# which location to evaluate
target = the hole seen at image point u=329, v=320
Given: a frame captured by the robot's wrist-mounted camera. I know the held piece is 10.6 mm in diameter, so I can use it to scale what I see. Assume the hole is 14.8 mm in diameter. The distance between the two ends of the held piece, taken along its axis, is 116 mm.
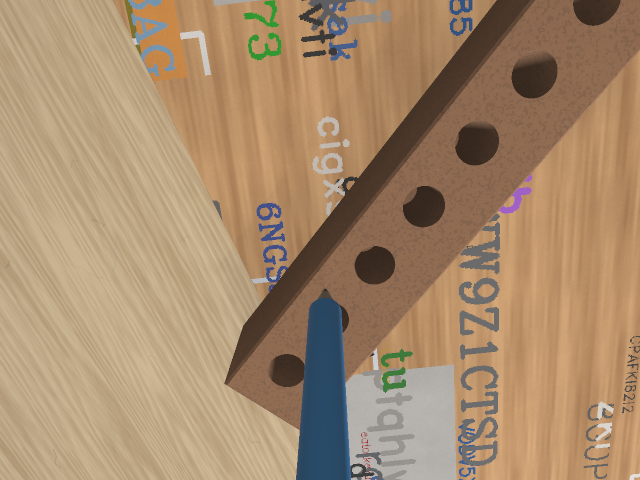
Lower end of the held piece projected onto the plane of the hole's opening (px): (325, 286)
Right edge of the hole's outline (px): (348, 318)

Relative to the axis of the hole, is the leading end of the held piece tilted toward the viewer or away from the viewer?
Toward

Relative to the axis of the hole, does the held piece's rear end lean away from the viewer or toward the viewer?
Away

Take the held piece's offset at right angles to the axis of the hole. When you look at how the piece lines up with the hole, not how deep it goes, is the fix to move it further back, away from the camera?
Yes

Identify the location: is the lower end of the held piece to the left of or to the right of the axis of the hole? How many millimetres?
0 mm

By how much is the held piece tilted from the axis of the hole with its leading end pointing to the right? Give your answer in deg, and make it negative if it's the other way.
+2.7
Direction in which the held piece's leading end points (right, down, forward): [0.02, -0.37, 0.93]
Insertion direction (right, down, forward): [-0.01, -0.27, 0.96]
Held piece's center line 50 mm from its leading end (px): (324, 388)
